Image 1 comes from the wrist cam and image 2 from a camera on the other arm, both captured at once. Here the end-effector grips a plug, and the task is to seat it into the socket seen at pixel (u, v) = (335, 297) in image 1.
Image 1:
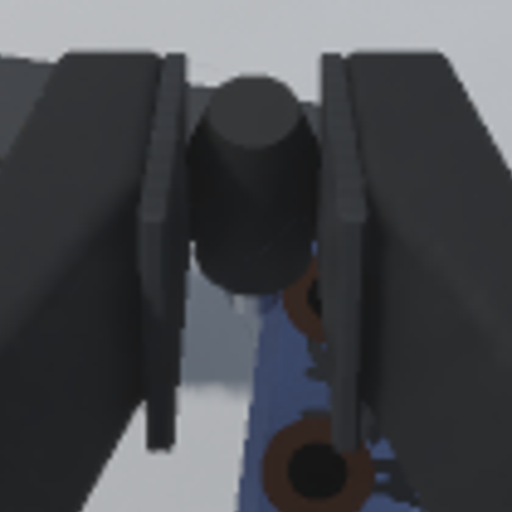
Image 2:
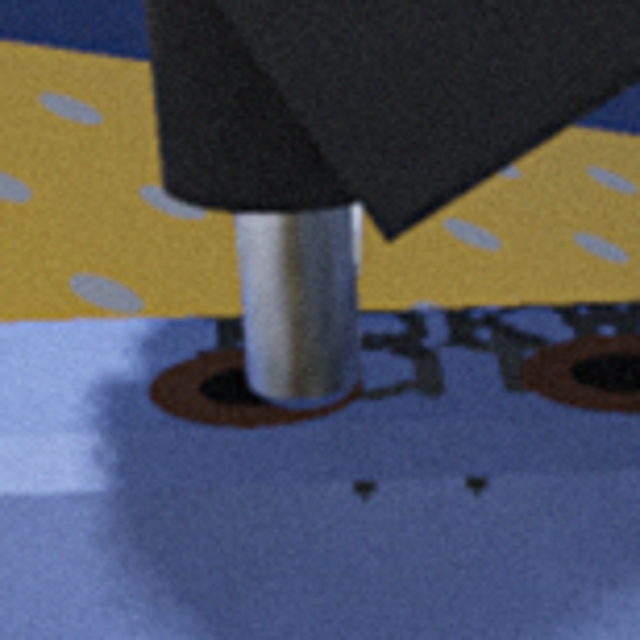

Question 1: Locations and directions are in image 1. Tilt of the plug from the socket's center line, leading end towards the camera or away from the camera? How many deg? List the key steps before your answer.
Leading end at [253, 297]
30 mm back along its center line: [253, 129]
If it were straight, that would be at [252, 139]
The difference has a component of 10.2 px away from the camera
At about 9.6 px/mm, that's 10.2 / 9.6 = 1.1 mm
Its back end leans asin(1.1 / 30) = 2° that way, so its leading end points towards the camera
Answer: Towards, 2 degrees
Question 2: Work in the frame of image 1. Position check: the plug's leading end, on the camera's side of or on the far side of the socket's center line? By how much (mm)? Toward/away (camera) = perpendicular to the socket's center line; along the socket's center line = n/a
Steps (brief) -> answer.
Image 1: leading end at [253, 297], socket at [335, 297]
Image 2: leading end at [307, 393], socket at [256, 386]
Let g be the gap along the axis, d the offset away from image 1's camera, and s the offset to the right in image 1
s ≈ -8.5 mm
In image 1 it looks -0.9 mm out along the axis: 0.45 g + 0.89 d + 0.06 s = -0.9
In image 2 it looks -0.4 mm out along the axis: 0.93 g - 0.02 d + 0.37 s = -0.4
Solving: g = 2.9 mm, d = -1.9 mm
Answer: Camera's side, 1.9 mm
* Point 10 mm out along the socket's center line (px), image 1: [339, 251]
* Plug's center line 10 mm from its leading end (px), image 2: [292, 194]
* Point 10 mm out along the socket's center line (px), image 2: [248, 201]
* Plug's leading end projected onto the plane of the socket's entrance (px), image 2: [308, 448]
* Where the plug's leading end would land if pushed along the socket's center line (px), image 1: [253, 309]
